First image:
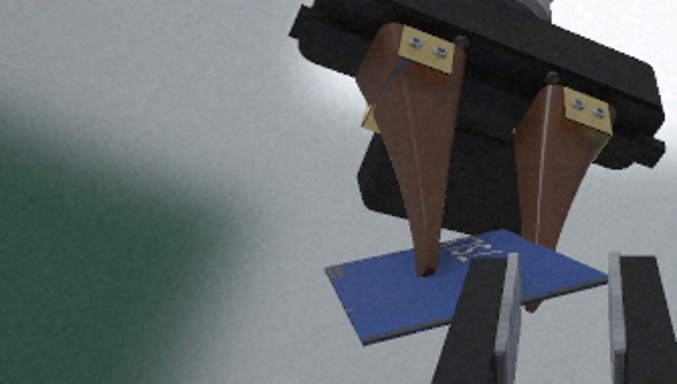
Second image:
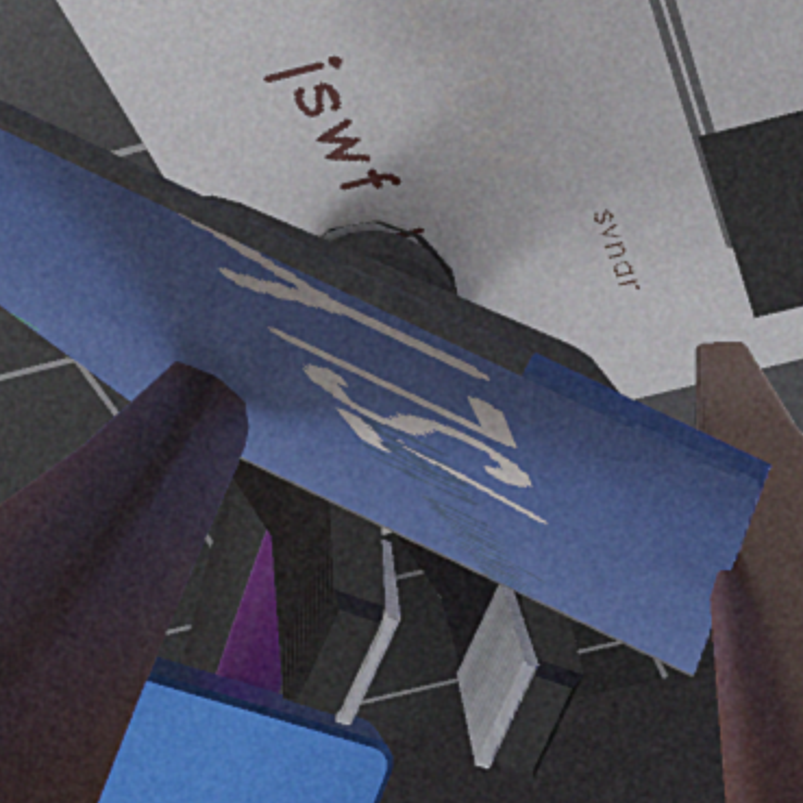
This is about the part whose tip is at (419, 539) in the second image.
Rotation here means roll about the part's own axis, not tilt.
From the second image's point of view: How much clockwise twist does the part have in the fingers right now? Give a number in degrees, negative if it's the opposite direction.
28
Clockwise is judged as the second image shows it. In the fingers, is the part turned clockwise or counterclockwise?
Clockwise
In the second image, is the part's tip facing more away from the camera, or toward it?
Away
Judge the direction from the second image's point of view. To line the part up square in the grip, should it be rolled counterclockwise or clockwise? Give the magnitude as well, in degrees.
Counterclockwise, 28°
